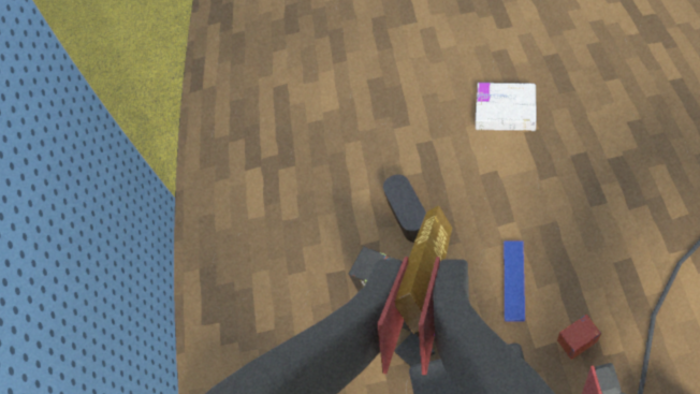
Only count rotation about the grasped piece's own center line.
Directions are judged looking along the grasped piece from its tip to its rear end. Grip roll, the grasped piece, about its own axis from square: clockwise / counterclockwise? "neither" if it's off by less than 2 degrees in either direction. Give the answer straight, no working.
Clockwise
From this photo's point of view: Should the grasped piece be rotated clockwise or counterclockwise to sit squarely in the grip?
Clockwise
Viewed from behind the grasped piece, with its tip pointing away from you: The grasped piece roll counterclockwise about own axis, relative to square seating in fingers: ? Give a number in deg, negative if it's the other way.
28.0
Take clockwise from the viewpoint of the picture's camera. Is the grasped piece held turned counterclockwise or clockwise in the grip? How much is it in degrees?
28.0 degrees counterclockwise
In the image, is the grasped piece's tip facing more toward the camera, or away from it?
Away
